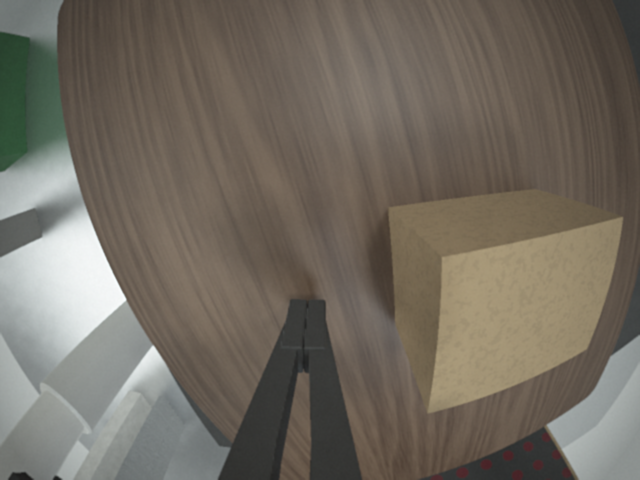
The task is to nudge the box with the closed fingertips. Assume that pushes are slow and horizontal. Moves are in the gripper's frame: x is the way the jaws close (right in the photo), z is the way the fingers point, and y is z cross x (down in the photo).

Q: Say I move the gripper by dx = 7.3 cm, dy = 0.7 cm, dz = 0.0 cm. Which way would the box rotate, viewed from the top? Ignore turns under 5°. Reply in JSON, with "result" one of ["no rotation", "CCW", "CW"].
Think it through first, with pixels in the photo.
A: The push goes from [307, 311] to [450, 318].
In the photo, it goes mostly right.
The center of mass is at [502, 283]. Projected to the push's height, it's at [481, 265].
The push's line passes below the center of mass.
Pushing right, below the center of mass, turns it counterclockwise.
Answer: {"result": "CCW"}
